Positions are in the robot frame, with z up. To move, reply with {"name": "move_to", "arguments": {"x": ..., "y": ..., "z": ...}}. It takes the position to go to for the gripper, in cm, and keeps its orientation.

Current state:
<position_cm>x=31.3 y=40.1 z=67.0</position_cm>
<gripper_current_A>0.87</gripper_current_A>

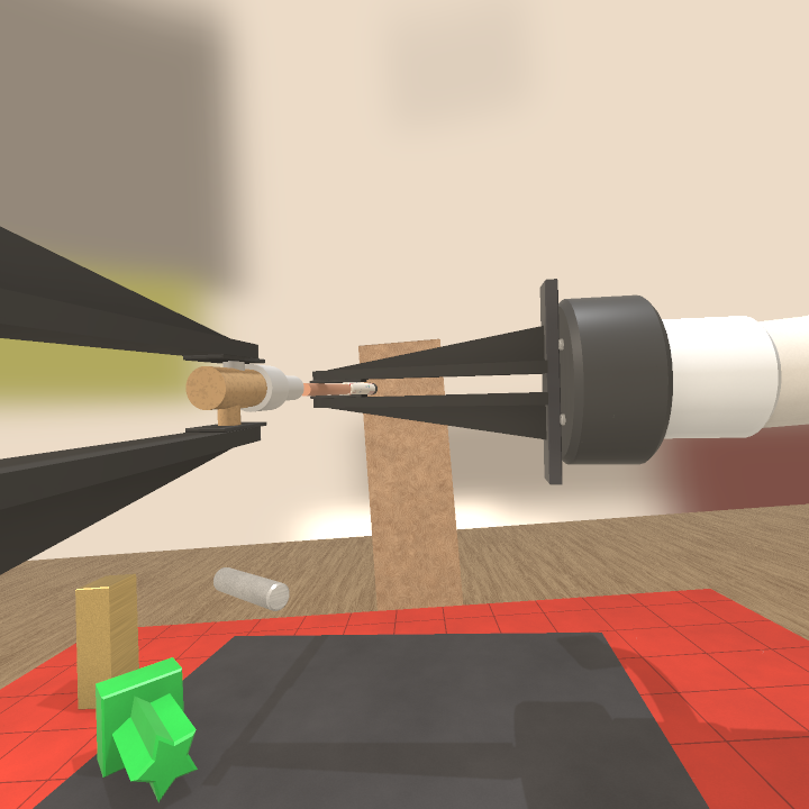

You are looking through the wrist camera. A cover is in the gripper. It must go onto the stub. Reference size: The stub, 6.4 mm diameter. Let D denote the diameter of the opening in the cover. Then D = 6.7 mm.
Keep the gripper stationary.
{"name": "move_to", "arguments": {"x": 31.3, "y": 40.1, "z": 67.0}}
